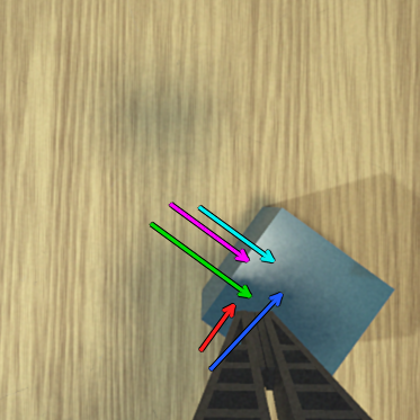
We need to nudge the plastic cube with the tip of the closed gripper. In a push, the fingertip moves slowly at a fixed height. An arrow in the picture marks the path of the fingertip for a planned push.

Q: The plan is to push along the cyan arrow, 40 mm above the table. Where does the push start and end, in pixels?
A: From (200, 207) to (272, 260)

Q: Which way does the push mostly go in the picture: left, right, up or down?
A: right

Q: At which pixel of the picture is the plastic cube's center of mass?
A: (284, 289)

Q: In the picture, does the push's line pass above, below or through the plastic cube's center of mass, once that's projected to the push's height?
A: Above it

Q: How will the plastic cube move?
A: It slides, and turns clockwise by about 10° (seen from above).
